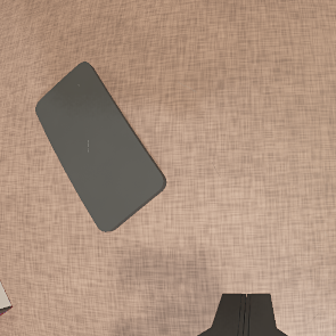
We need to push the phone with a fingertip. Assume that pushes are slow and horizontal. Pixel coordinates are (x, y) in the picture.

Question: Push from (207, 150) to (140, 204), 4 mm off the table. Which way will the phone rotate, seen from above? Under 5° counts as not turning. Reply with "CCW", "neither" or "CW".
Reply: CW
